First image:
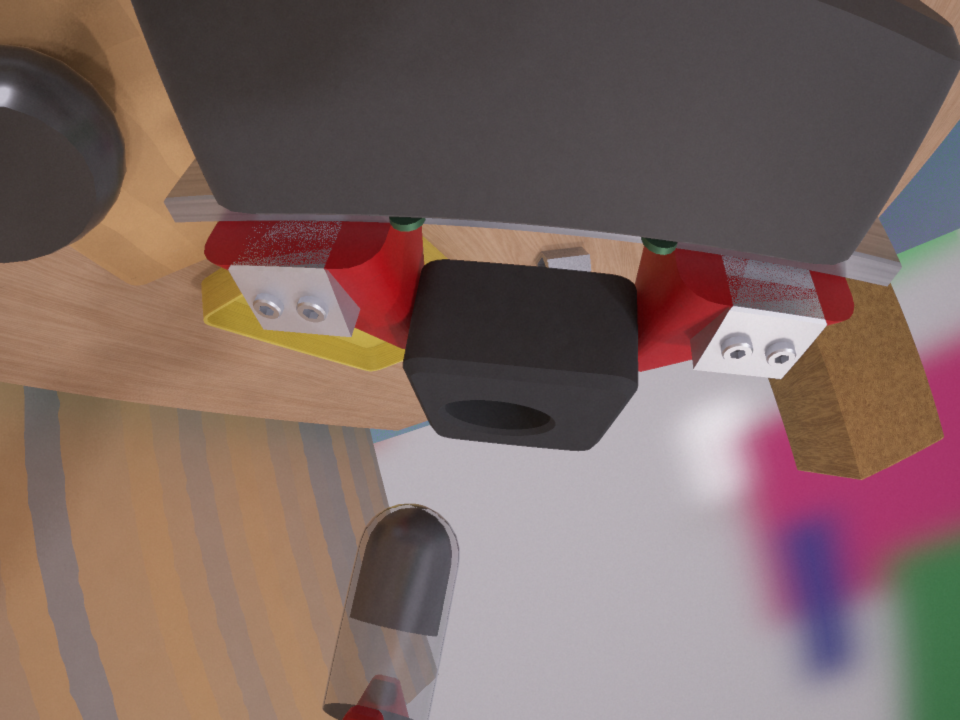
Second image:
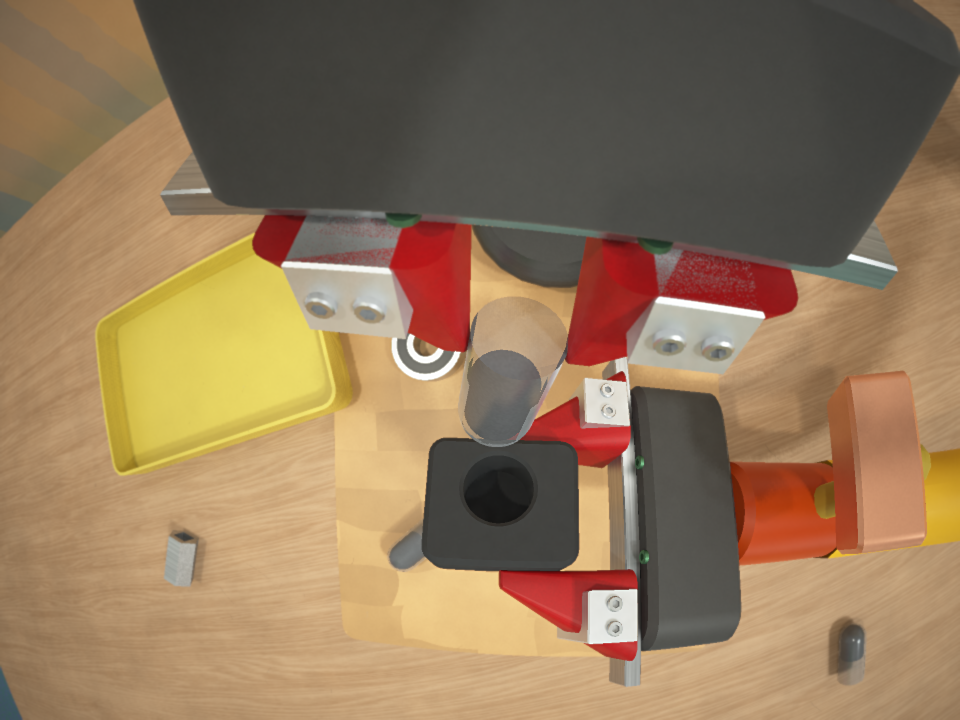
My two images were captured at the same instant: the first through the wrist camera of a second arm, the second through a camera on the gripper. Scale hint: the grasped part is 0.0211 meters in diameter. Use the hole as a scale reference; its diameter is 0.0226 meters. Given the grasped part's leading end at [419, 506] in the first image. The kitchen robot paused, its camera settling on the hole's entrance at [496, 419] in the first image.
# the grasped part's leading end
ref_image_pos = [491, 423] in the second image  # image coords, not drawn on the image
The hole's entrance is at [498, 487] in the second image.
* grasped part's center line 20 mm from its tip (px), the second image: [501, 392]
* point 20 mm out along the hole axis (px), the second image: [500, 470]
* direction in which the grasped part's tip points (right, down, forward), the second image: [-0.11, 0.51, 0.85]
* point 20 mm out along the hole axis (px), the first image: [485, 513]
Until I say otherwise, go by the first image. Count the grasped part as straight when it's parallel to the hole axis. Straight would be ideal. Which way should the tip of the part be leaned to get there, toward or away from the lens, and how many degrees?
Toward the lens, 7°
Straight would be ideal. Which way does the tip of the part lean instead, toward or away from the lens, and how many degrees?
Away from the lens, 7°
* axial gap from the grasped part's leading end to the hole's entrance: 20 mm
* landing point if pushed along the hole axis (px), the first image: [433, 416]
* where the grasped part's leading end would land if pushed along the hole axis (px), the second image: [490, 445]
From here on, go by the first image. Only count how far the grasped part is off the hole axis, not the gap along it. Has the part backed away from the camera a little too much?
Yes
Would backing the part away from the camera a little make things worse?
Yes
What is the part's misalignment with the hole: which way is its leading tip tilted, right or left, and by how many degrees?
Right, 3 degrees
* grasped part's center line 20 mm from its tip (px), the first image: [399, 598]
